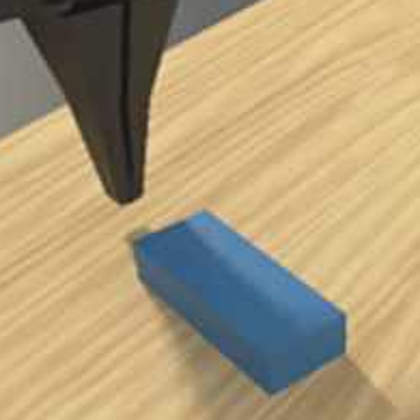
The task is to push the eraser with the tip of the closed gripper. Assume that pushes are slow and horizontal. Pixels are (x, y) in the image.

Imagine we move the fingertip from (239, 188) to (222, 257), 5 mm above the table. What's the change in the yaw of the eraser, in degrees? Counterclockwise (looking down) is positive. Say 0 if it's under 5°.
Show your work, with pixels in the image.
In the image, it goes mostly down.
The center of mass is at (235, 295).
The push's line passes left of the center of mass.
Pushing down, left of the center of mass, turns it counterclockwise.
Answer: 14
